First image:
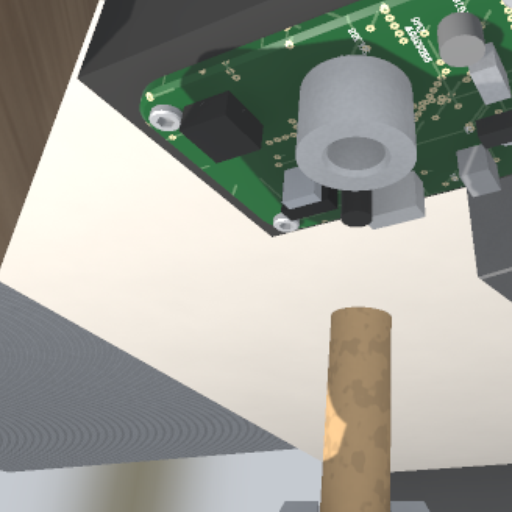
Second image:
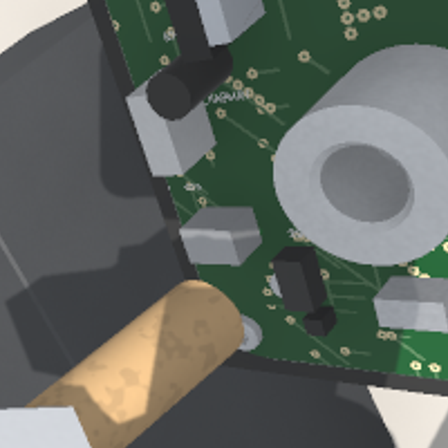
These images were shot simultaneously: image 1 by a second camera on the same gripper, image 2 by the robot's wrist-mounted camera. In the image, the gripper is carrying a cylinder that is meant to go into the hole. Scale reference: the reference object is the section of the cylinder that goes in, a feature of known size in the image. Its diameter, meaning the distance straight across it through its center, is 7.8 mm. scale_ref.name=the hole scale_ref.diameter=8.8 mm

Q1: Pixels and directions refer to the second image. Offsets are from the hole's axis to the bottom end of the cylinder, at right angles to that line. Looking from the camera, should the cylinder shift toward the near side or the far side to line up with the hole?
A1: Near side
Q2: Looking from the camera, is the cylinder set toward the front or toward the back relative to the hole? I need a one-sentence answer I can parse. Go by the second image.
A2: It is set toward the back.
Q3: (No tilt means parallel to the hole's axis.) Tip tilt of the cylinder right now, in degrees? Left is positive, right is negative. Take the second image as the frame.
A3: -6°
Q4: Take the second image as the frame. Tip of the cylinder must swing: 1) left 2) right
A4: 1
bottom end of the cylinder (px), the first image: (361, 316)
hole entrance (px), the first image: (356, 157)
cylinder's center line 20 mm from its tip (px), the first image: (355, 492)
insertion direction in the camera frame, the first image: [0.00, -0.78, 0.62]
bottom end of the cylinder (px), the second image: (206, 317)
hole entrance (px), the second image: (359, 188)
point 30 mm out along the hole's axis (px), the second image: (194, 371)
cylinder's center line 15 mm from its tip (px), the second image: (96, 409)
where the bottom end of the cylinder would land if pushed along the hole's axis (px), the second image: (331, 184)
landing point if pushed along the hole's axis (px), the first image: (360, 168)
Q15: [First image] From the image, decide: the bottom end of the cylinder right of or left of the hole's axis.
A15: right
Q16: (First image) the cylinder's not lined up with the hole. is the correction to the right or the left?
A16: to the left
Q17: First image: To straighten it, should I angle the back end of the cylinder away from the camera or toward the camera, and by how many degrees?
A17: Toward the camera, 5 degrees
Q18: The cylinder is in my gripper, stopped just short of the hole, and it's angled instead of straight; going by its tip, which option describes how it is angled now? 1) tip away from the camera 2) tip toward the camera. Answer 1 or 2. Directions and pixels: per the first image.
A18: 2
